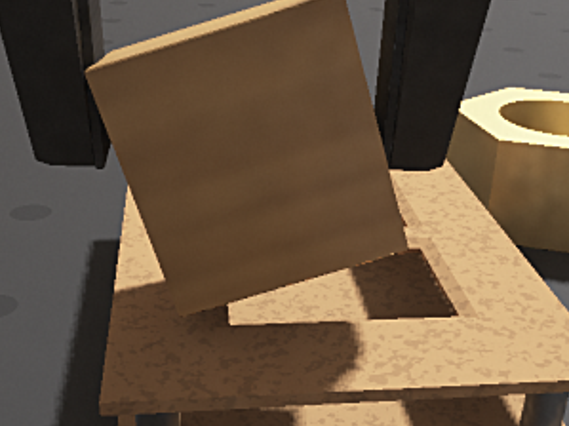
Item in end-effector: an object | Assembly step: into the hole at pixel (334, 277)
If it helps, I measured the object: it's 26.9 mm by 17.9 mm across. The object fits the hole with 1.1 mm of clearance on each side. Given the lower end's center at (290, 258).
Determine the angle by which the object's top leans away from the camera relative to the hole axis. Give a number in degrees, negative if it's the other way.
+5

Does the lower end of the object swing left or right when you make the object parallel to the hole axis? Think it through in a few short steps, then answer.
Lower end at (290, 258)
20 mm back along its center line: (239, 97)
If it were straight, that would be at (295, 94)
The difference has a component of 57.3 px left
At about 9.0 px/mm, that's 57.3 / 9.0 = 6.4 mm
Its top leans asin(6.4 / 20) = 19° that way, so its lower end points right
Answer: left

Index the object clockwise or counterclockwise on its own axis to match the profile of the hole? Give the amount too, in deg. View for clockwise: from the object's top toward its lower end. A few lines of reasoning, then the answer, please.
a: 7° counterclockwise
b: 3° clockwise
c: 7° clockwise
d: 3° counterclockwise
Across its lower end, its midline runs from (185, 289) to (396, 226)
Matched to the hole, that would run from (185, 291) to (395, 225)
So it's rolled about 3° clockwise
Answer: d

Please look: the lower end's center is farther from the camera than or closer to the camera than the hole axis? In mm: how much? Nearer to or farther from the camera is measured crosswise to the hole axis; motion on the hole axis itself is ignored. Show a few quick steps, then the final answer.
Lower end at (290, 258), hole at (334, 277)
Gap along the axis ≈ 6.5 mm
Pushed straight in, it lands at (288, 304)
Its miss has a component of 29.2 px closer to the camera
Scale that way ≈ 3.66 px/mm
Offset = 29.2 / 3.66 = 8.0 mm
Answer: closer, 8.0 mm

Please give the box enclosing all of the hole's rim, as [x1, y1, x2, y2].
[222, 243, 460, 319]

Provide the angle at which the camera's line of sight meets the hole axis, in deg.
63°

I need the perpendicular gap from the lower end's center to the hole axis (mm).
9.9 mm
